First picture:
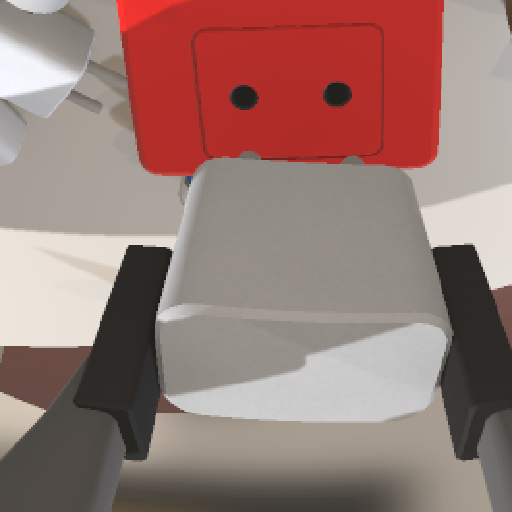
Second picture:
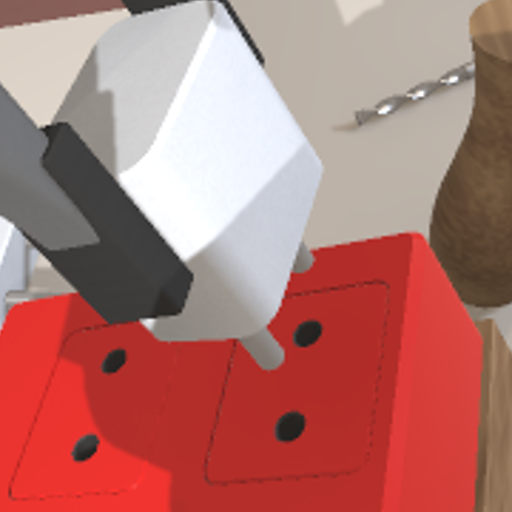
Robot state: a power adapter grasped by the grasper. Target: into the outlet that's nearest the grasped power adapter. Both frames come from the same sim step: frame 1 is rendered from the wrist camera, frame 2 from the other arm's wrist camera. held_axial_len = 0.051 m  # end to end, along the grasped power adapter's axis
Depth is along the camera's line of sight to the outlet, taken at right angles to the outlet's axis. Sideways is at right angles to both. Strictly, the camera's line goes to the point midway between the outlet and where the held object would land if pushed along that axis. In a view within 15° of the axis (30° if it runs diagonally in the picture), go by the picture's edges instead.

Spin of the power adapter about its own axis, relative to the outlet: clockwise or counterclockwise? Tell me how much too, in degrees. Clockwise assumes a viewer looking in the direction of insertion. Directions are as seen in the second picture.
Clockwise, 6 deg
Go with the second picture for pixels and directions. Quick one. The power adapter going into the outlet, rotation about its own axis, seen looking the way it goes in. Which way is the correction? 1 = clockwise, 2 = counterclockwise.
2
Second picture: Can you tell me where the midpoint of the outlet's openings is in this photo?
(298, 378)
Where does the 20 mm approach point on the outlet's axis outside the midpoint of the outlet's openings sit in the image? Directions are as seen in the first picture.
(288, 147)
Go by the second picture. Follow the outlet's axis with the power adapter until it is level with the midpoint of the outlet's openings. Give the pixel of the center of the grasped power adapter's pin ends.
(330, 365)
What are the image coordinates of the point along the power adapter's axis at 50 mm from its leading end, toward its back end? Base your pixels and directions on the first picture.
(301, 372)
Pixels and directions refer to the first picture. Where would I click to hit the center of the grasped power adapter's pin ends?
(301, 162)
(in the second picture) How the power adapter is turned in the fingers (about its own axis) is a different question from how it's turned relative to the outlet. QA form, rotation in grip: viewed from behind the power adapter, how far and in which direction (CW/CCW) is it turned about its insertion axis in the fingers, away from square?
4° CW
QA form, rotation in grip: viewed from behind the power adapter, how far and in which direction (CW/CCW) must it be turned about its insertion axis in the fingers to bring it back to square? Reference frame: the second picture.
4° CCW
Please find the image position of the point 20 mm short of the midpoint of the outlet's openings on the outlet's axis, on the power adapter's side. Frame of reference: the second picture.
(245, 311)
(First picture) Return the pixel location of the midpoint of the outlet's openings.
(290, 96)
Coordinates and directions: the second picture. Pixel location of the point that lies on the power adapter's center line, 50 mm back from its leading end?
(124, 92)
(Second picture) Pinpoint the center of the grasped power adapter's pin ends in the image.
(289, 310)
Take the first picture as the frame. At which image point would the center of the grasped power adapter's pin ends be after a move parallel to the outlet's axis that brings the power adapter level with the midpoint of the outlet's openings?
(300, 120)
